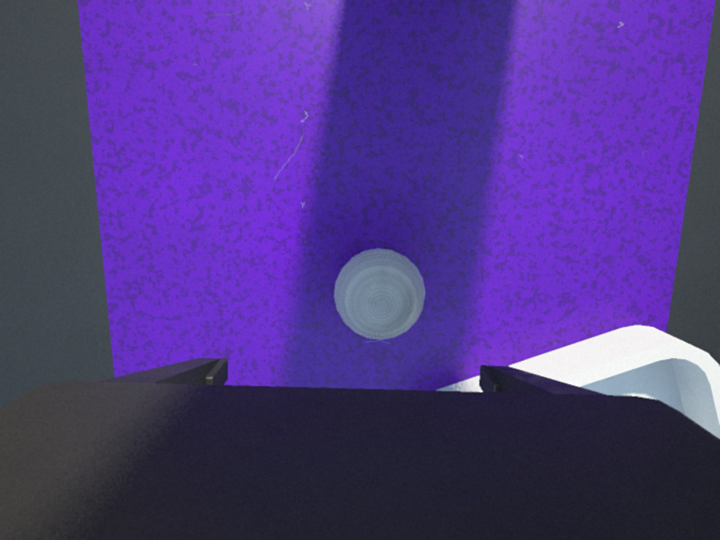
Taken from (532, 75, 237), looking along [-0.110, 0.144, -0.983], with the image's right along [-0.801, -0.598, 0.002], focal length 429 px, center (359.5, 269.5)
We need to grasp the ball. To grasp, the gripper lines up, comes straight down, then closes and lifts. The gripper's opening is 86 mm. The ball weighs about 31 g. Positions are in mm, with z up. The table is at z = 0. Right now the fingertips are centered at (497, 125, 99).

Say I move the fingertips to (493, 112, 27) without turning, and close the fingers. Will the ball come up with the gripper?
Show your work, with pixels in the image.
Open fingertips: (291, 294) and (462, 299)
Their height above the table: 27 mm
Way in: clear.
The fingers overlap it by 19 mm from their tips.
Width at the pads: 44 mm
Once gripped, the pads press on it about 10° from head-on.
Weight: about 31 g
Center of mass: (379, 293), 1 mm horizontally from the middle of where it's gripped
The pads can hold that.
Answer: Yes.
